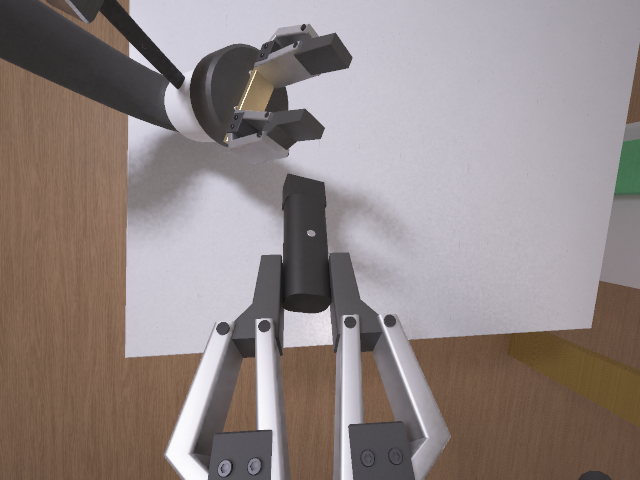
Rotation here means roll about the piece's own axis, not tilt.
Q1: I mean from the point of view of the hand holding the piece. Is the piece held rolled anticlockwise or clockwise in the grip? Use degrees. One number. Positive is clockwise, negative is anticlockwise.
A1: +19
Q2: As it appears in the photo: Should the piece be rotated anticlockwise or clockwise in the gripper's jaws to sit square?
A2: anticlockwise
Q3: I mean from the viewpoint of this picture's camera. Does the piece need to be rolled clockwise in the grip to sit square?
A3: no
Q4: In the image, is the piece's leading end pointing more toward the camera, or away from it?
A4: away
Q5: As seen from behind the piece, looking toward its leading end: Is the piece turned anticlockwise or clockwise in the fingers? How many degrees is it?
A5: clockwise, 19°
